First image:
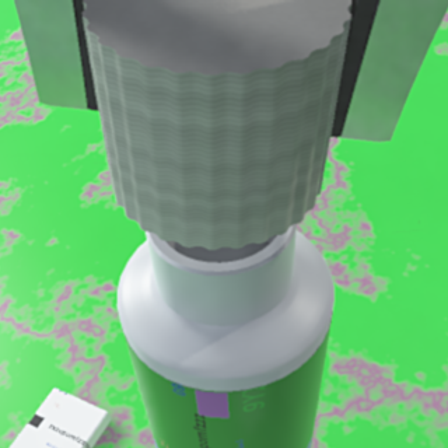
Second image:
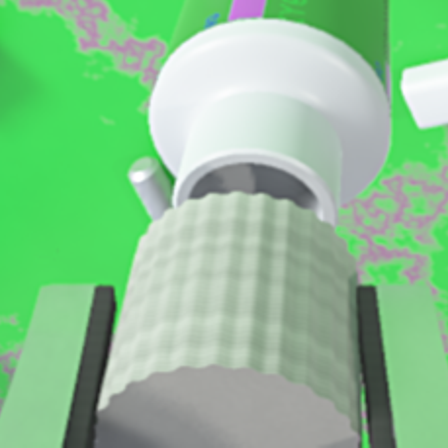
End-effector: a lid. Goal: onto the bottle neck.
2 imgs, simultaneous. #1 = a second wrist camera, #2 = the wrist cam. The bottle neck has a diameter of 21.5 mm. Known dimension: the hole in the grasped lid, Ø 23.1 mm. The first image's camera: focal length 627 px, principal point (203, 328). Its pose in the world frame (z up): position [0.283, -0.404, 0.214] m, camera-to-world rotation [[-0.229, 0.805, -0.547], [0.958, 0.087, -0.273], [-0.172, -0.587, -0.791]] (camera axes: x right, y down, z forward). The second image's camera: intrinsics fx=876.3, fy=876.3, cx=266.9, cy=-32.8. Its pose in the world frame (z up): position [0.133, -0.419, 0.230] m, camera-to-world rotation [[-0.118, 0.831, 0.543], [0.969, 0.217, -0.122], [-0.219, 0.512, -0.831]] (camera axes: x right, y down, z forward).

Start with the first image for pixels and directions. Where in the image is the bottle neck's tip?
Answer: (220, 216)
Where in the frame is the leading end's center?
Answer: (216, 173)
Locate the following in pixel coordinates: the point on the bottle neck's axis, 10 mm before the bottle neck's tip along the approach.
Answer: (216, 159)
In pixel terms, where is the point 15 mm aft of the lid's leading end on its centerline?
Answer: (216, 65)
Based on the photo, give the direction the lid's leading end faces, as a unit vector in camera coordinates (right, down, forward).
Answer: [0.02, 0.60, 0.80]
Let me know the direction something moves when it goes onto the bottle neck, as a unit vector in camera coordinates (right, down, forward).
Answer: [0.07, 0.59, 0.80]
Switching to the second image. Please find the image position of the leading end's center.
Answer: (246, 274)
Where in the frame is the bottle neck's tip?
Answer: (254, 213)
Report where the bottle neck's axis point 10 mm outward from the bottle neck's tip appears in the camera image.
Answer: (244, 276)
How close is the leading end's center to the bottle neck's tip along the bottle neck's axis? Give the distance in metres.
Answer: 0.009 m
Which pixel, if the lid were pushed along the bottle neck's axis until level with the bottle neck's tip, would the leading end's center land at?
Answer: (255, 220)
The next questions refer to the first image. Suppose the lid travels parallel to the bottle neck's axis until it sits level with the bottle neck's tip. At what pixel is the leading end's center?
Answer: (219, 222)
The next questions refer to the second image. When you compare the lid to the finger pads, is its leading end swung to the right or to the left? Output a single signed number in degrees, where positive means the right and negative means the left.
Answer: 4
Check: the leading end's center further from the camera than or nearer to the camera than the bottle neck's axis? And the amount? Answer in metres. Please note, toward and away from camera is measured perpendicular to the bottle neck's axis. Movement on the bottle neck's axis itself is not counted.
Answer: 0.001 m further
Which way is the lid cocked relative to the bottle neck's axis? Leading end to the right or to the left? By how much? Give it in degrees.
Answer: 3° left
